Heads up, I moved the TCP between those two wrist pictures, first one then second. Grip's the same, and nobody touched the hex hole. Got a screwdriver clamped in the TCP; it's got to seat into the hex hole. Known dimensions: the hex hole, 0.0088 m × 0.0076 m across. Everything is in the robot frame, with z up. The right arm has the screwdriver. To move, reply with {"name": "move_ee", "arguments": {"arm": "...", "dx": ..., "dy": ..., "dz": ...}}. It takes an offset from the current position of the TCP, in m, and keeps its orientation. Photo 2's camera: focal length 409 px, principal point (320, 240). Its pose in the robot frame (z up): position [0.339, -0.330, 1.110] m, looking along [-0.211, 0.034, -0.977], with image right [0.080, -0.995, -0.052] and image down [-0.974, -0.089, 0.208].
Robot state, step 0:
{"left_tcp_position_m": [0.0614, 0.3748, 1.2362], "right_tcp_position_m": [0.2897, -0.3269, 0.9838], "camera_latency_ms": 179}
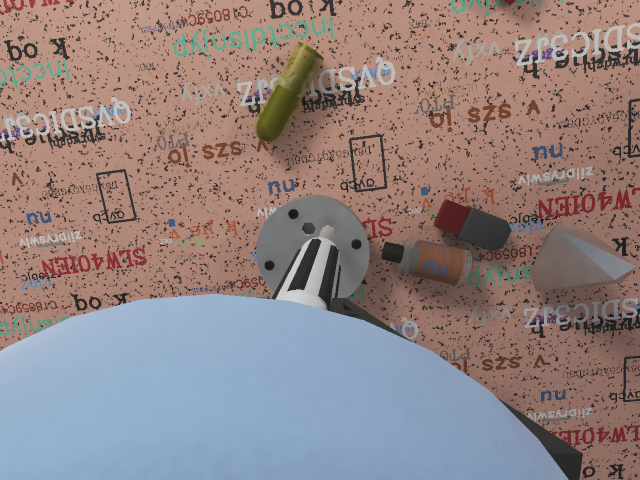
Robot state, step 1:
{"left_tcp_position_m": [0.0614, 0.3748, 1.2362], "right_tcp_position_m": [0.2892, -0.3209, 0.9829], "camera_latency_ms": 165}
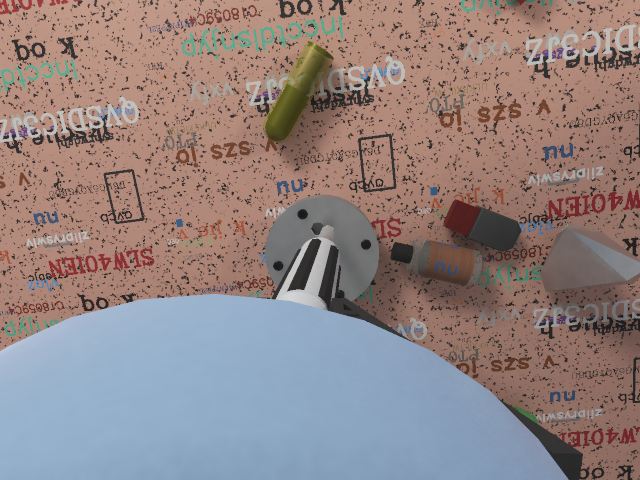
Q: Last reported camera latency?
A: 165 ms

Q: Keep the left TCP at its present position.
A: {"name": "move_ee", "arguments": {"arm": "left", "dx": 0.0000, "dy": 0.0000, "dz": 0.0000}}

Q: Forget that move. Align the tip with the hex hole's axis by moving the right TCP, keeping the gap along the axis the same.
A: {"name": "move_ee", "arguments": {"arm": "right", "dx": -0.0008, "dy": 0.0068, "dz": 0.0000}}
